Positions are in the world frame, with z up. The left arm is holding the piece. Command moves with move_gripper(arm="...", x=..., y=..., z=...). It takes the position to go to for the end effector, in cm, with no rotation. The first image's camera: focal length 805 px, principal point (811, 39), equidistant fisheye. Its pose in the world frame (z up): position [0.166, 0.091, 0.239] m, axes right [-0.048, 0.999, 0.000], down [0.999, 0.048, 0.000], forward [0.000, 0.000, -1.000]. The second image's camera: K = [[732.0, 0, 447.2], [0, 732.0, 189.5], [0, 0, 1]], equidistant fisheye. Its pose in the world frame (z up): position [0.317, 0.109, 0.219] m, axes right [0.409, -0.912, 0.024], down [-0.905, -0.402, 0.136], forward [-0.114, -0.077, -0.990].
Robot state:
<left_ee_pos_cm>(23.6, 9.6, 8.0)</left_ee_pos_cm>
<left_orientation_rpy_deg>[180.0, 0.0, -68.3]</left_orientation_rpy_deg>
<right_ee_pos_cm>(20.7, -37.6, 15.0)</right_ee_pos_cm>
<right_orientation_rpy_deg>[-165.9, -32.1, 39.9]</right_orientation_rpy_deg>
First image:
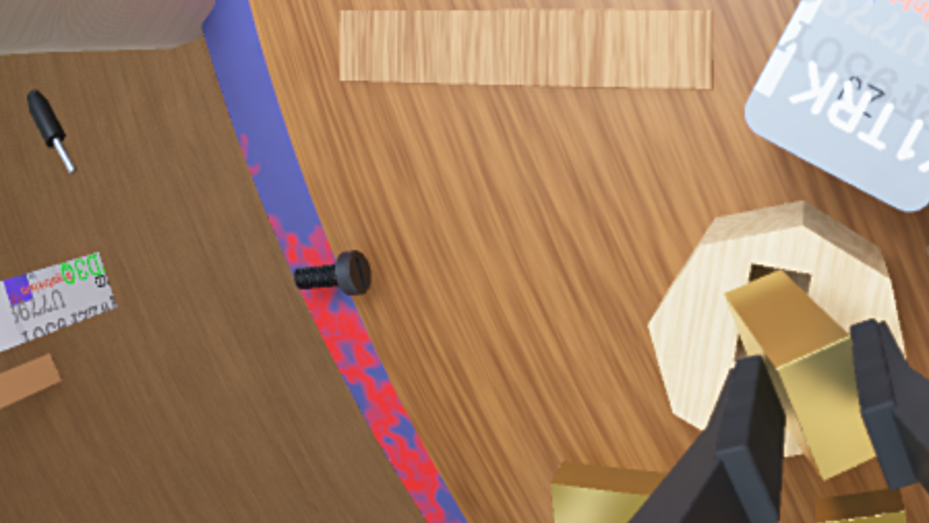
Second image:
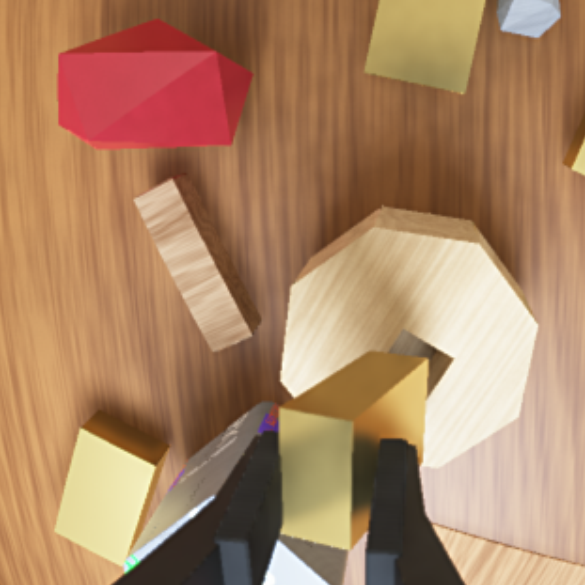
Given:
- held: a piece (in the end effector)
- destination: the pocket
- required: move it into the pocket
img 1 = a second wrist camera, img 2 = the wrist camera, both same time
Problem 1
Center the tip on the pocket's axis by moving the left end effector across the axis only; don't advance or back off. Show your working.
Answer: Now at (23.6, 9.6, 8.0)
Move by (0.1, 0.0, 0.0)
x: 23.6 + 0.1 = 23.7
y: 9.6 + 0.0 = 9.6
z: 8.0 + 0.0 = 8.0
Final answer: move_gripper(arm="left", x=23.7, y=9.6, z=8.0)
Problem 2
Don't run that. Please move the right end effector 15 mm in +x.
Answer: move_gripper(arm="right", x=22.2, y=-37.6, z=15.0)
